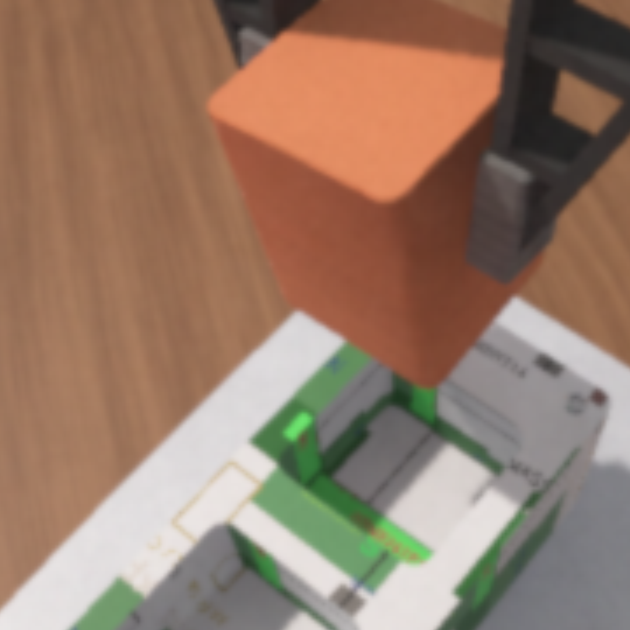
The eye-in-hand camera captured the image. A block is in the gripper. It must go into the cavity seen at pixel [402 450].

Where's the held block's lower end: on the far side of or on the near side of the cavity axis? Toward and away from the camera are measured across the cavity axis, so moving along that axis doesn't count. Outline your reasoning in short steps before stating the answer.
Lower end at [414, 275], cavity at [402, 450]
Gap along the axis ≈ 26.6 mm
Pushed straight in, it lands at [412, 370]
Its miss has a component of 80.0 px to the far side
Scale that way ≈ 5.07 px/mm
Offset = 80.0 / 5.07 = 15.8 mm
Final answer: Far side

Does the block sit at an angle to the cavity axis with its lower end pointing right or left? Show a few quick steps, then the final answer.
Lower end at [414, 275]
30 mm back along its center line: [387, 143]
If it were straight, that would be at [416, 131]
The difference has a component of 29.1 px left
At about 7.88 px/mm, that's 29.1 / 7.88 = 3.7 mm
Its top leans asin(3.7 / 30) = 7° that way, so its lower end points right
Final answer: Right

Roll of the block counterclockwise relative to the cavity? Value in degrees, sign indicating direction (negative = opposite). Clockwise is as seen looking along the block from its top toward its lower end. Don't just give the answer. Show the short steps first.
Across its lower end, its midline runs from [352, 345] to [472, 210]
Matched to the cavity, that would run from [352, 345] to [472, 210]
So it's rolled about 0°
Final answer: 0

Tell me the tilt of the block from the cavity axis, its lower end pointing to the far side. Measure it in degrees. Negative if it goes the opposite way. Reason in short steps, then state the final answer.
If it were straight, the block would be seen about 38° from end-on
It's seen about 35° from end-on
Its top leans 38 - 35 = 3° to the near side, so its lower end points to the far side
Final answer: 3

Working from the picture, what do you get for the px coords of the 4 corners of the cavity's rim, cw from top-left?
[388, 341], [531, 436], [418, 572], [271, 463]

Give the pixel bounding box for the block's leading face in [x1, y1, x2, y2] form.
[278, 172, 551, 396]

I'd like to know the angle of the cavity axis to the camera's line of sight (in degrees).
28

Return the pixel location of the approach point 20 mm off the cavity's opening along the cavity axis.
[402, 386]

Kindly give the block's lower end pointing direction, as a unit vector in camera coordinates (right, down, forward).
[0.11, 0.42, 0.90]
